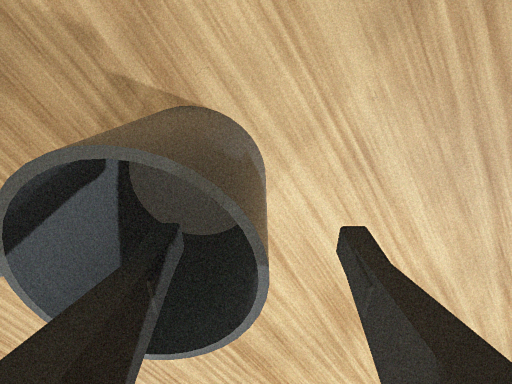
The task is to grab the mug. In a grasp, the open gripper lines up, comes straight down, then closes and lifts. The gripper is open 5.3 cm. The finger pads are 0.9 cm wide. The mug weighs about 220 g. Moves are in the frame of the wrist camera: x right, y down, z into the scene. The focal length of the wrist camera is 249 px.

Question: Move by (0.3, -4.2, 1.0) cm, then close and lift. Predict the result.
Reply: A finger hits the mug on the way in.
